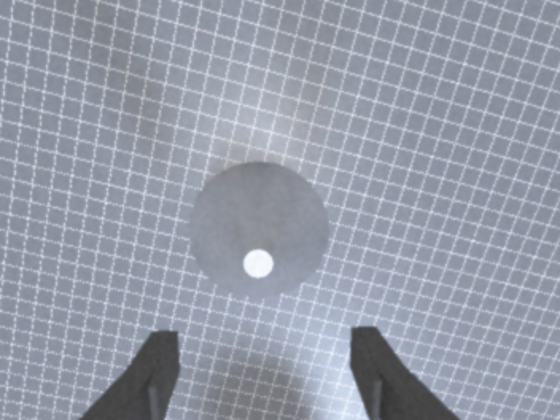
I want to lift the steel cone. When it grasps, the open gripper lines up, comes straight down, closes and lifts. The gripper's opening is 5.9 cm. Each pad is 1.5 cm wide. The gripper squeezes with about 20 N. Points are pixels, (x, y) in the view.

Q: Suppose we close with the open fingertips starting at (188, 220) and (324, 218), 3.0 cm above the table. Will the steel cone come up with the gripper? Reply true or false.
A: false
